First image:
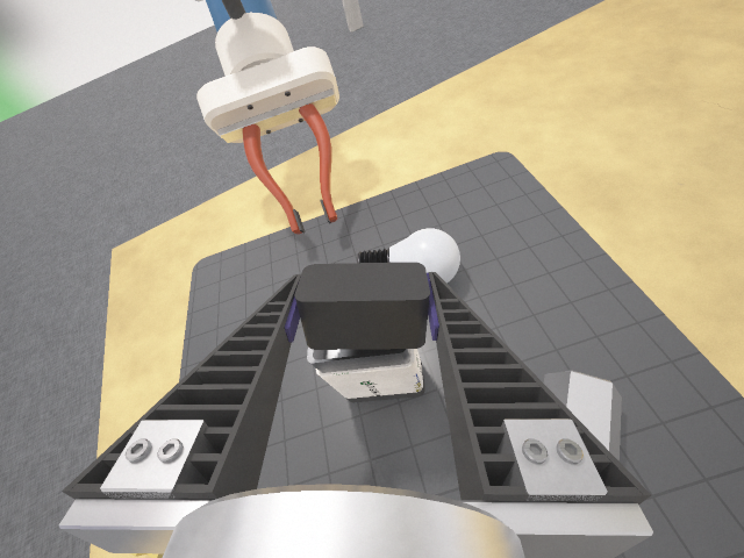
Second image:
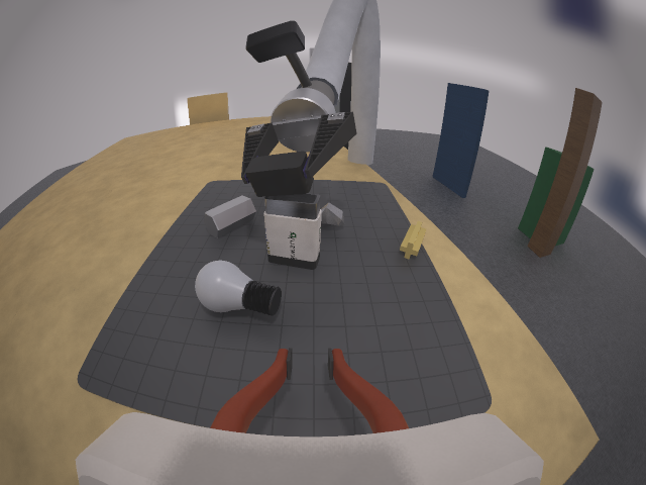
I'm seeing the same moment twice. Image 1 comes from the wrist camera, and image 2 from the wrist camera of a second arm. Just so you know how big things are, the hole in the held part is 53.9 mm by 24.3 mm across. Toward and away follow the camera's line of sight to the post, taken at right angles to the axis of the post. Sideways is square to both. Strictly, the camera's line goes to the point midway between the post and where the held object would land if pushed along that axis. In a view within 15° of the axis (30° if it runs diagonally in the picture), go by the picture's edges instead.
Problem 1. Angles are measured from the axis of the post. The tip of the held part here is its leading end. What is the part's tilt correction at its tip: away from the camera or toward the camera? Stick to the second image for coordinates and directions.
The tip needs 14° toward the camera.
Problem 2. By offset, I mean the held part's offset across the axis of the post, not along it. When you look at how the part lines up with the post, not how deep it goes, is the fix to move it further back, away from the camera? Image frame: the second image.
No
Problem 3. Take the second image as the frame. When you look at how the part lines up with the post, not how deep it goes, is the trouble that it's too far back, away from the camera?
Yes
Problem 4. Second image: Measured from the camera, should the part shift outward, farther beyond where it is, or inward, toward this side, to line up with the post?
Inward
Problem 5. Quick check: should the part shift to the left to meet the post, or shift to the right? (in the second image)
It should shift to the right.
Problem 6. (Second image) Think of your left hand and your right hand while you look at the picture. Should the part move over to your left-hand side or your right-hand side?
It should move over to the right-hand side.
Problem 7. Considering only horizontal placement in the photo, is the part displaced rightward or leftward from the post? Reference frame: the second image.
It's displaced leftward.
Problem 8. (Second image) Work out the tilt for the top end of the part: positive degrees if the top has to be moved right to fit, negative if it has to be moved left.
+16°
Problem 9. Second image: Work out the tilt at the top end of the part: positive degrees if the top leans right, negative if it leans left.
-16°
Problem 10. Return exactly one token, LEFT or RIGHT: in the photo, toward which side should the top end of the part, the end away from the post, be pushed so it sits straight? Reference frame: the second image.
RIGHT
